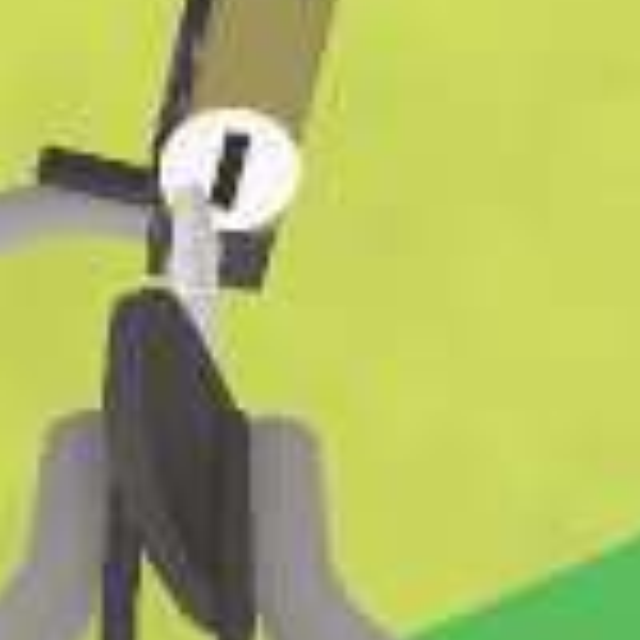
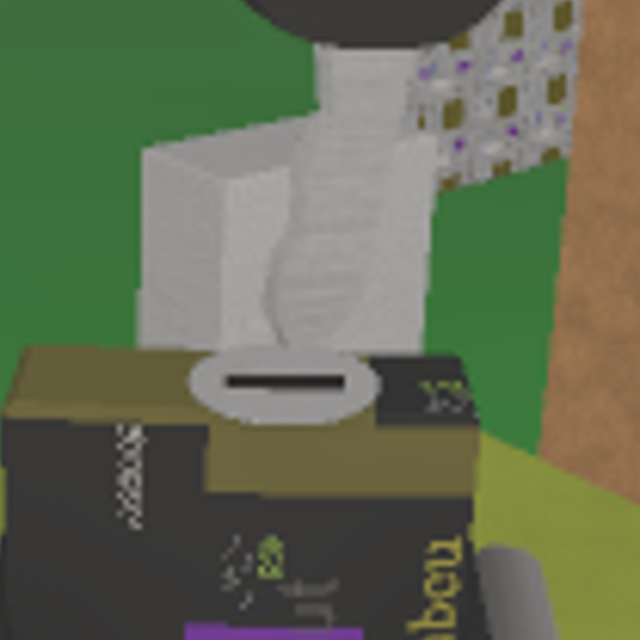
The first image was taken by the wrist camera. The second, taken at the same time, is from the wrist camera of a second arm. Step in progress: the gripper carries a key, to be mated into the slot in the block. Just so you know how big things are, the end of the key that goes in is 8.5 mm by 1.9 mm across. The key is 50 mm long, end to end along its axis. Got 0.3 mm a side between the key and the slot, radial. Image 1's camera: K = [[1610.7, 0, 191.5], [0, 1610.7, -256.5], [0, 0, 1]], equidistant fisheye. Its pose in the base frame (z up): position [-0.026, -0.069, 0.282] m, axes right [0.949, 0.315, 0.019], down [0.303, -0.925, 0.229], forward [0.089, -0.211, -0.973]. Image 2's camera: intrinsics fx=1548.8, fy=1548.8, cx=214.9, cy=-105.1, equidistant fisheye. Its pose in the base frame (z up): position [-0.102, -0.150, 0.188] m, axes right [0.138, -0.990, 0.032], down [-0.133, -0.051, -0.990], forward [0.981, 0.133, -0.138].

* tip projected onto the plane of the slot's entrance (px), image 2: x=294, y=403
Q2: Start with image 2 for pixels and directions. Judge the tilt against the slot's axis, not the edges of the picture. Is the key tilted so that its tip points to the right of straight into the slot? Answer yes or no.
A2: no
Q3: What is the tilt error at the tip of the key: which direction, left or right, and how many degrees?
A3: Left, 9°
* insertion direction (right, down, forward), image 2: [-0.02, 0.99, 0.14]
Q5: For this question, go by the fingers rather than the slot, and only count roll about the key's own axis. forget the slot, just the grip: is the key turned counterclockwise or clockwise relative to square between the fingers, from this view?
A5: counterclockwise
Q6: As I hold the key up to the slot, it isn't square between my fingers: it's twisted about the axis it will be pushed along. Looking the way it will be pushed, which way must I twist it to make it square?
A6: Clockwise
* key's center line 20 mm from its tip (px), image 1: x=191, y=327
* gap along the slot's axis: 4.9 mm
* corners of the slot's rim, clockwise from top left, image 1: x=226, y=129, x=251, y=134, x=232, y=211, x=207, y=206
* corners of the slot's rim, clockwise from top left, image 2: x=224, y=373, x=343, y=375, x=345, y=390, x=223, y=388
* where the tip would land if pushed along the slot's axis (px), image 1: x=194, y=171
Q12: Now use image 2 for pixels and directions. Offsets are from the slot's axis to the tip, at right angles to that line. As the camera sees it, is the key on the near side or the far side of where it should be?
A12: the near side
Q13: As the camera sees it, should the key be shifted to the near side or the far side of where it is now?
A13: the far side
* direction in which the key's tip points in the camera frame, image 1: [0.02, -0.37, 0.93]
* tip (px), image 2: x=296, y=343
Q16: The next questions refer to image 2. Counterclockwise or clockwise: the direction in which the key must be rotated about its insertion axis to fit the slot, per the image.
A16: clockwise
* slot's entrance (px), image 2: x=284, y=382
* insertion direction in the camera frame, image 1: [-0.02, -0.21, 0.98]
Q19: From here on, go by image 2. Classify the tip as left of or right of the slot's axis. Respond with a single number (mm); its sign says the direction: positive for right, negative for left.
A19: 0.8
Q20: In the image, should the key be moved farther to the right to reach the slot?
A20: No
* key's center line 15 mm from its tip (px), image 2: x=338, y=151
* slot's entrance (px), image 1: x=229, y=171
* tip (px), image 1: x=195, y=193
